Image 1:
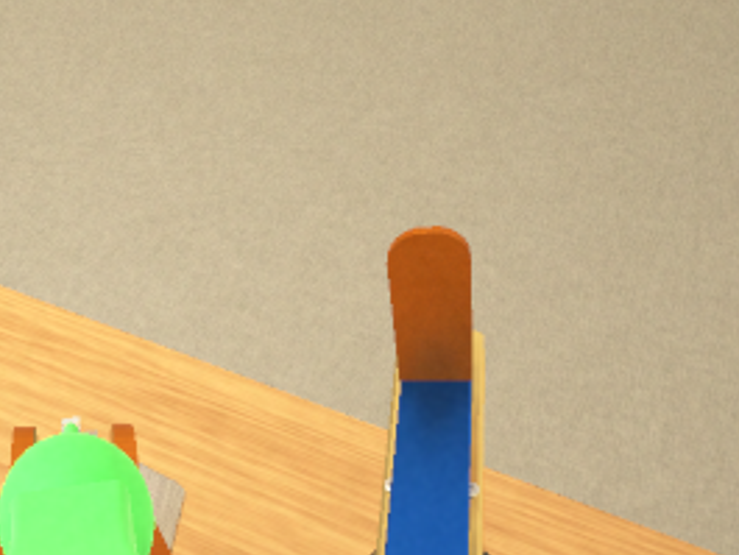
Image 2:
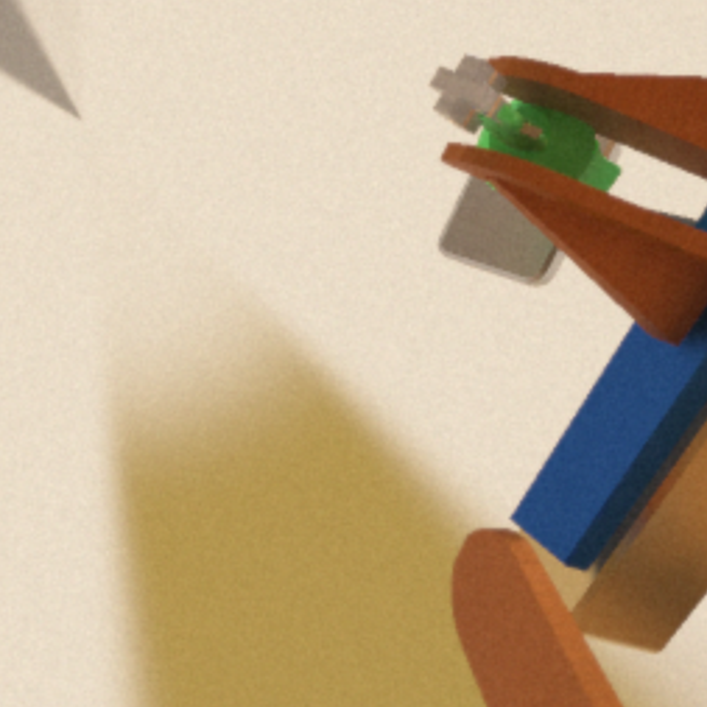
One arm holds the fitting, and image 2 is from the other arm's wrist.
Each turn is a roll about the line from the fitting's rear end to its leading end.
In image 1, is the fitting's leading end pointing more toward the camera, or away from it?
away
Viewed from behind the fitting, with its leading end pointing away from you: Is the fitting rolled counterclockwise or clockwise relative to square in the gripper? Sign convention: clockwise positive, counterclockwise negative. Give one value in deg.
-6.8
